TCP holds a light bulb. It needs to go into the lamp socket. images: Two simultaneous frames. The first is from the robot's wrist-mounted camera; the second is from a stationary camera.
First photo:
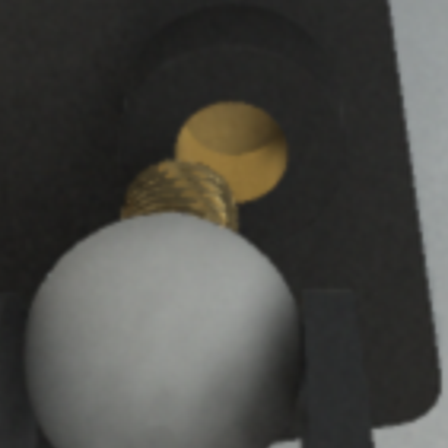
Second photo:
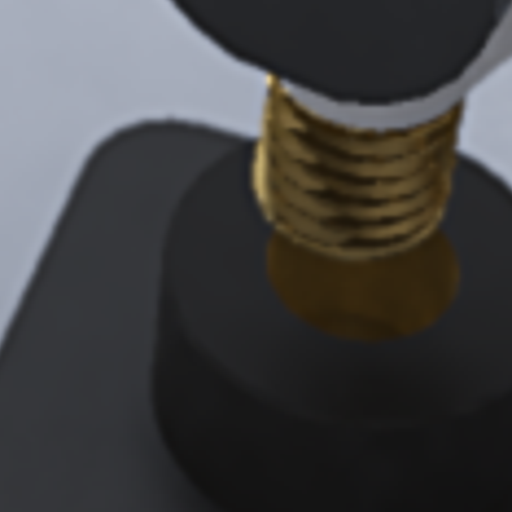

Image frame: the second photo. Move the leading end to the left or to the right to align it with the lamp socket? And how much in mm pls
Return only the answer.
1.4 mm right
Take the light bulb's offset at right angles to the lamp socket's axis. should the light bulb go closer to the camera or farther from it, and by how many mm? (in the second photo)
farther from the camera, 5.0 mm
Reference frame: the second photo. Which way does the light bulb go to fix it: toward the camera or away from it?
Away from the camera, 5.0 mm.
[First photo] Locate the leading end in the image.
x=180, y=207
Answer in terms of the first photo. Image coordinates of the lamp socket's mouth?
x=232, y=153
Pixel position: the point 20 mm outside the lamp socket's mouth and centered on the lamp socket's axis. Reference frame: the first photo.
x=228, y=243
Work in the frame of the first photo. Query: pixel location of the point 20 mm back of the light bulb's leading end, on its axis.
x=169, y=312
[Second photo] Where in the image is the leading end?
x=350, y=192
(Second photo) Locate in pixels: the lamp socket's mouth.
x=362, y=265
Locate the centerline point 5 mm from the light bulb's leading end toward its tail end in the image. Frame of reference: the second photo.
x=359, y=135
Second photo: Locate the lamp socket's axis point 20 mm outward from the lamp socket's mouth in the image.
x=396, y=46
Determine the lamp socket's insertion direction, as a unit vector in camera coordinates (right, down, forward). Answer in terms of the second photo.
[-0.06, 0.71, 0.70]
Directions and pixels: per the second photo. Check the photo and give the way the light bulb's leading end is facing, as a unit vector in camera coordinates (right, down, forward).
[-0.06, 0.71, 0.70]
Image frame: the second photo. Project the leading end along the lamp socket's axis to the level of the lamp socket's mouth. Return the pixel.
x=331, y=320
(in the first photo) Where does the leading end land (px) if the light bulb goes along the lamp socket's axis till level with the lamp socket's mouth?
x=185, y=155
